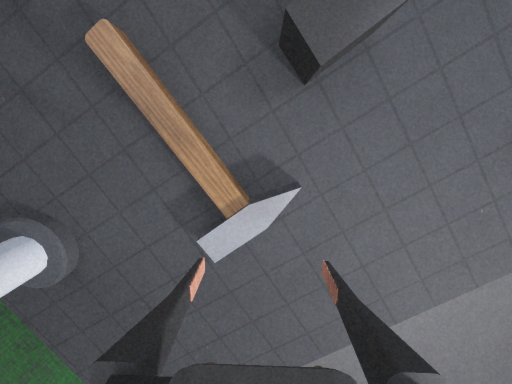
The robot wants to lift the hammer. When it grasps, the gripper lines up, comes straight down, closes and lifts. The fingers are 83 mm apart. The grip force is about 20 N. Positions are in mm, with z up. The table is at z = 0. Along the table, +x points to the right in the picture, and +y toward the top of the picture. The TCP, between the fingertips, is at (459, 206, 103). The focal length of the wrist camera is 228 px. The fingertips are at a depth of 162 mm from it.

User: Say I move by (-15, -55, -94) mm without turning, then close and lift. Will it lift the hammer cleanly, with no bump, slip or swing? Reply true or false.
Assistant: false

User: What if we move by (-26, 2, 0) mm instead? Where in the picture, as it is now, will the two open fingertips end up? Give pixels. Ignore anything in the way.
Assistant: (168, 260) and (284, 263)

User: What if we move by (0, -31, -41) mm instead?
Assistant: (217, 269) and (308, 271)

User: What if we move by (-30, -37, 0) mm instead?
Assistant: (167, 307) and (277, 310)

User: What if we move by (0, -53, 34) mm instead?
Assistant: (195, 369) and (330, 374)

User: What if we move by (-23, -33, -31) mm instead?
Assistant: (189, 277) and (284, 279)

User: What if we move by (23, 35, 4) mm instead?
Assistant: (235, 219) and (362, 221)

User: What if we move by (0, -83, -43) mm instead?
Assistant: (220, 315) and (305, 318)

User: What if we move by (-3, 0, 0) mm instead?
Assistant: (200, 263) and (317, 266)
